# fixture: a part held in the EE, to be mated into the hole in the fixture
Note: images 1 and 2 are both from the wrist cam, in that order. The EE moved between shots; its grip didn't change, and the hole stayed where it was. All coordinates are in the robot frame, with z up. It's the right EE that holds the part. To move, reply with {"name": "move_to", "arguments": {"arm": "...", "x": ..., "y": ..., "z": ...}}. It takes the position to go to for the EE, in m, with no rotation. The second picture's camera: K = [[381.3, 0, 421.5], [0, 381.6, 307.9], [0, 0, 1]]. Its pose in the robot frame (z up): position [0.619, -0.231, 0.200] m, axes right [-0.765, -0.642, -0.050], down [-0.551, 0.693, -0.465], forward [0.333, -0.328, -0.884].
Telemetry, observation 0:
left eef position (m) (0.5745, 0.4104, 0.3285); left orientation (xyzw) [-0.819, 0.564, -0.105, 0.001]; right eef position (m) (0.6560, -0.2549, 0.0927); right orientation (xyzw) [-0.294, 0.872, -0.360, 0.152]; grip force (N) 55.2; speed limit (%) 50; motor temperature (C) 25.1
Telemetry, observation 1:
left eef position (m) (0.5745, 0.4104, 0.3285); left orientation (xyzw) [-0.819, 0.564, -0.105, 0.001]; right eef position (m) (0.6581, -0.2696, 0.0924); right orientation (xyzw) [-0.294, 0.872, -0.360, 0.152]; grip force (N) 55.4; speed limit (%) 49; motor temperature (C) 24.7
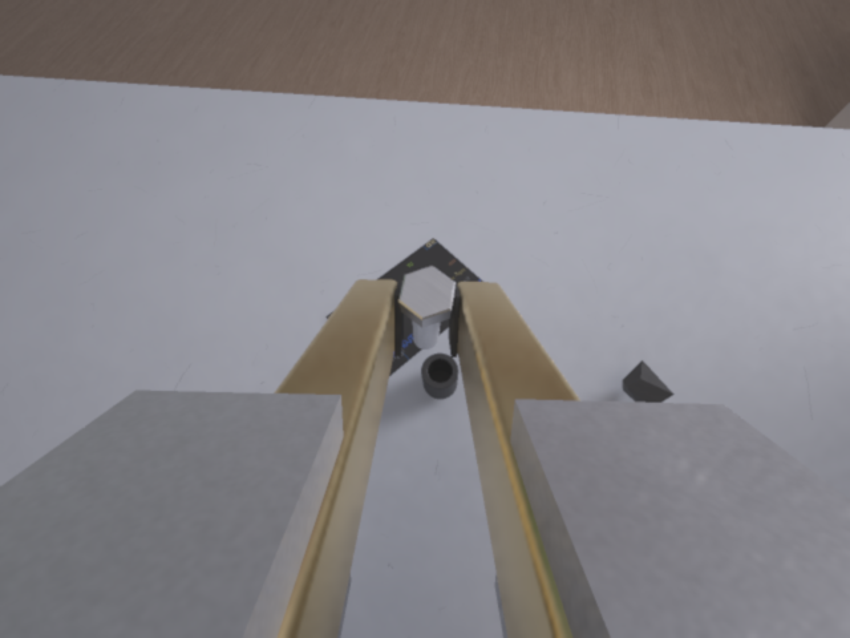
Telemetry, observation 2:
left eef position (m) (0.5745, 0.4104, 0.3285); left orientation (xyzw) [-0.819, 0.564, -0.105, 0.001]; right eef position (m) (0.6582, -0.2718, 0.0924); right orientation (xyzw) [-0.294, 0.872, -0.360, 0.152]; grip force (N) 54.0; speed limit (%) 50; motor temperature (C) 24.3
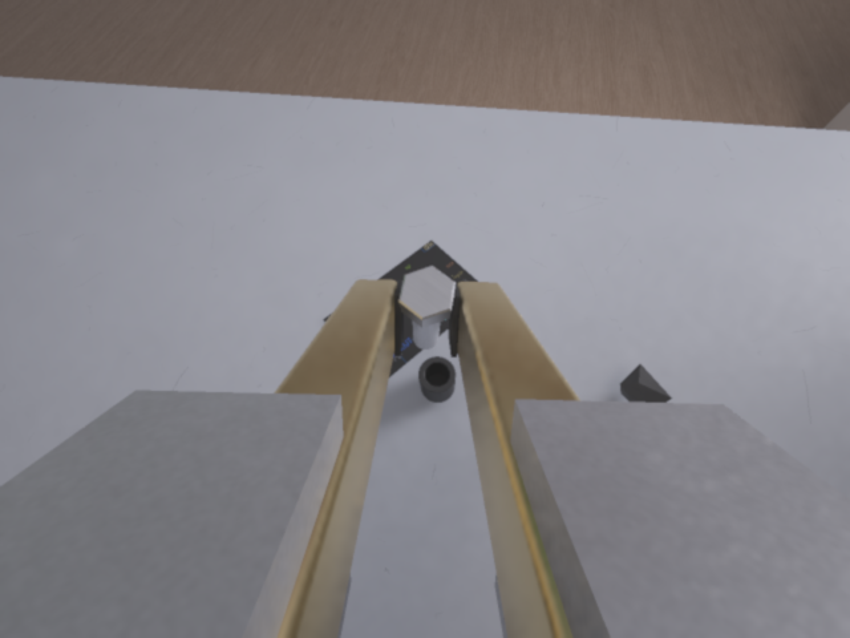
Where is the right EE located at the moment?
(0.6582, -0.2718, 0.0924)

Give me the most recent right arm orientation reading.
[-0.294, 0.872, -0.360, 0.152]

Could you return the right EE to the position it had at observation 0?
{"name": "move_to", "arguments": {"arm": "right", "x": 0.6560, "y": -0.2549, "z": 0.0927}}

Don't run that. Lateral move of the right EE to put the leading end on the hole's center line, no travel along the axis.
{"name": "move_to", "arguments": {"arm": "right", "x": 0.6570, "y": -0.2757, "z": 0.0924}}
